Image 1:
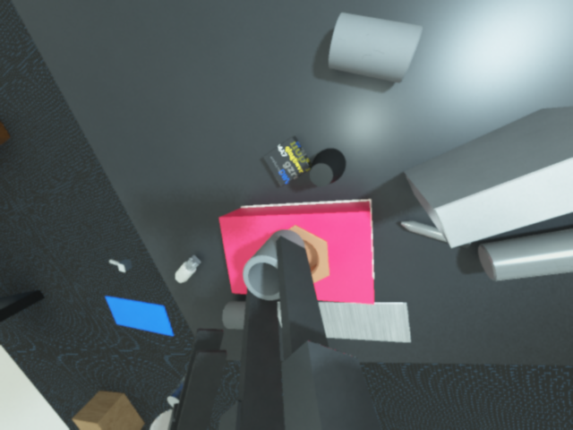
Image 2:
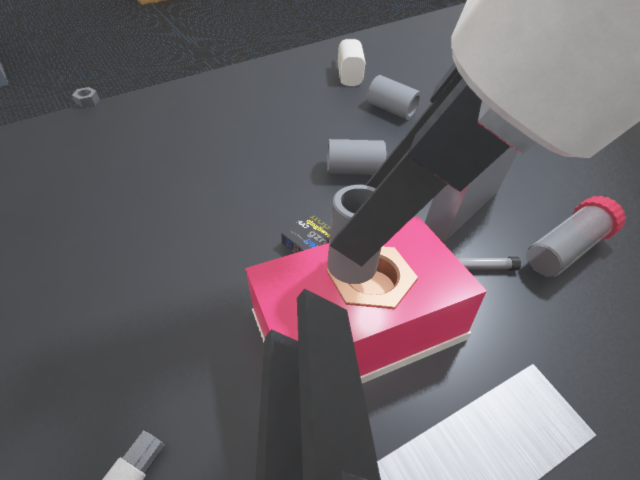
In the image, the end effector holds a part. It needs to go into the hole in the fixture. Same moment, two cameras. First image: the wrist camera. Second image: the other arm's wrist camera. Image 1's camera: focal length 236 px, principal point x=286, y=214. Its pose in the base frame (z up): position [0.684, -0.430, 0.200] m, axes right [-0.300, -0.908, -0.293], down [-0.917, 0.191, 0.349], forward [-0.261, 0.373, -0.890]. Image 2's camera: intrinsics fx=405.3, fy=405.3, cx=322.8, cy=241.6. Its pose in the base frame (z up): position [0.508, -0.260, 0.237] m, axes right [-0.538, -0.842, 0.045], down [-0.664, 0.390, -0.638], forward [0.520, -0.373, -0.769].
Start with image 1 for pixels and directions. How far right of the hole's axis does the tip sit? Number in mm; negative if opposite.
-9
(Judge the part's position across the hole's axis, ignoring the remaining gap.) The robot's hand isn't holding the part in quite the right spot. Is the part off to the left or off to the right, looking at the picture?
It's off to the left.
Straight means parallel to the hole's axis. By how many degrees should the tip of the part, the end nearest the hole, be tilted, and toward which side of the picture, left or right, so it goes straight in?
3° to the right
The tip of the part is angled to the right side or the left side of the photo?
It is angled to the left side.
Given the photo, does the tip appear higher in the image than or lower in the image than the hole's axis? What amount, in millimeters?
9 mm higher
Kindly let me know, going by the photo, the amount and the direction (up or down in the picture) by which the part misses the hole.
Up, 9 mm
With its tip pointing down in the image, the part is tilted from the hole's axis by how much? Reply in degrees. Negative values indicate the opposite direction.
-1
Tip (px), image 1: x=286, y=247
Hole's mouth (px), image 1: x=298, y=258
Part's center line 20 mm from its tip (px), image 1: x=278, y=258
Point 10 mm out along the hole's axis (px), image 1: x=294, y=264
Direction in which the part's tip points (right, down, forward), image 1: [0.26, -0.27, 0.93]
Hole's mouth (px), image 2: x=371, y=272
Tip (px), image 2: x=352, y=264
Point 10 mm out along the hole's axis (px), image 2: x=373, y=261
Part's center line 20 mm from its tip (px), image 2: x=355, y=240
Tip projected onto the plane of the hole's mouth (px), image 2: x=351, y=265
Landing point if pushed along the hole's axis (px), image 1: x=286, y=246
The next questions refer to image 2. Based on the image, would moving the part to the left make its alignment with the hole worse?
Yes
